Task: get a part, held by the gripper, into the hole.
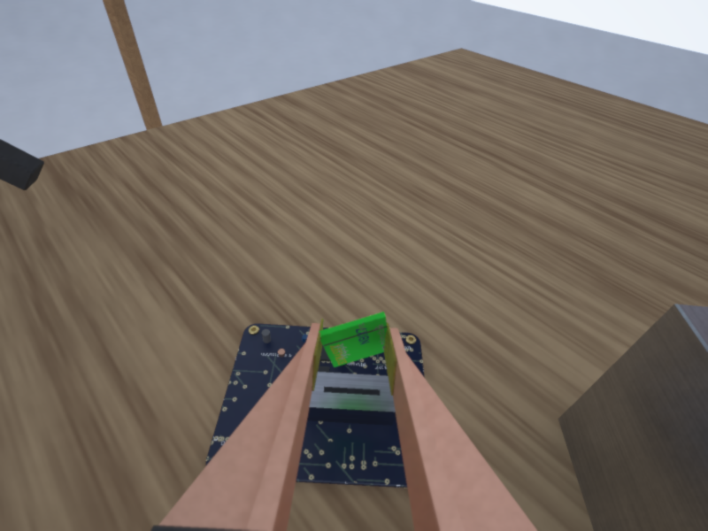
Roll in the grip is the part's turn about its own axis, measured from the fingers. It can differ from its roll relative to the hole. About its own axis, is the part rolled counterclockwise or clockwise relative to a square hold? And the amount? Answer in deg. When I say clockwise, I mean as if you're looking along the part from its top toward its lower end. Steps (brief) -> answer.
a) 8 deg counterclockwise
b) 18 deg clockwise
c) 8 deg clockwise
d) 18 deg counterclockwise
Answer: Across its lower end, its midline runs from (333, 365) to (389, 347)
Square in the fingers, that would run from (332, 356) to (390, 356)
So it's rolled about 18° counterclockwise
Final answer: d

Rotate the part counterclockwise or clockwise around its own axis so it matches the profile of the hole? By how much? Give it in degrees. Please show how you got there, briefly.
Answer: Across its lower end, its midline runs from (333, 365) to (389, 347)
Matched to the hole, that would run from (332, 357) to (390, 355)
So it's rolled about 17° counterclockwise
Final answer: 17 deg clockwise

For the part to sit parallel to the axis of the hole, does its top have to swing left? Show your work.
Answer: Lower end at (361, 356)
30 mm back along its center line: (352, 326)
If it were straight, that would be at (367, 310)
The difference has a component of 13.2 px left
At about 2.84 px/mm, that's 13.2 / 2.84 = 4.6 mm
Its top leans asin(4.6 / 30) = 9° that way, so its lower end points right
Final answer: no

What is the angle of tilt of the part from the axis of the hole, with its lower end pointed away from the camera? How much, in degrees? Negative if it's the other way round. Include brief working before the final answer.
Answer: Lower end at (361, 356)
30 mm back along its center line: (352, 326)
If it were straight, that would be at (367, 310)
The difference has a component of 15.3 px towards the camera
At about 2.26 px/mm, that's 15.3 / 2.26 = 6.8 mm
Its top leans asin(6.8 / 30) = 13° that way, so its lower end points away from the camera
Final answer: 13

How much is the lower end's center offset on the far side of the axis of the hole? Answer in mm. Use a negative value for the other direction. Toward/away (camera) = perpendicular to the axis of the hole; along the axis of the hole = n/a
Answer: 5.9

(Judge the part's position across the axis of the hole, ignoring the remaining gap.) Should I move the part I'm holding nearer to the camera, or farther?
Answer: I should move it nearer.

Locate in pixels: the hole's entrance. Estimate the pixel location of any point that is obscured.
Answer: (351, 390)

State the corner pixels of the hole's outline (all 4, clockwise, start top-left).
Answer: (324, 386), (379, 389), (380, 395), (323, 392)

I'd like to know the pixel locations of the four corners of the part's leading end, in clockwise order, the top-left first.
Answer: (333, 362), (388, 345), (390, 350), (334, 367)

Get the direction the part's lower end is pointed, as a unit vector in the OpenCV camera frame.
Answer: [0.12, 0.55, 0.83]

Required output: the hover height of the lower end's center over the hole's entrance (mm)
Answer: 18.8

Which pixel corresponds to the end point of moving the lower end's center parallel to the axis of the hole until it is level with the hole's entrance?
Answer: (358, 379)
